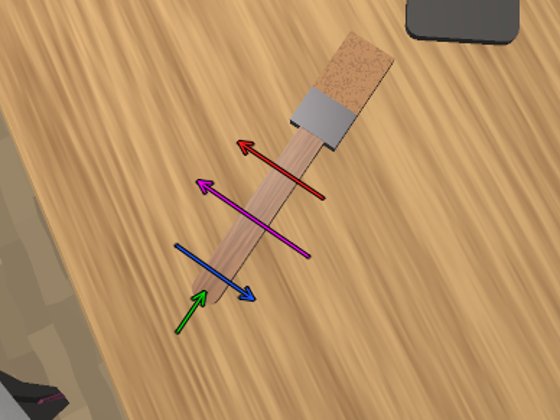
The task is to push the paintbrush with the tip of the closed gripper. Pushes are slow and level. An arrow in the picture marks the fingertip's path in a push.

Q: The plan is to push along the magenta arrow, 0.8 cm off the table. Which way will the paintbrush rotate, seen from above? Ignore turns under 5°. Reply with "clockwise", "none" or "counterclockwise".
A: clockwise
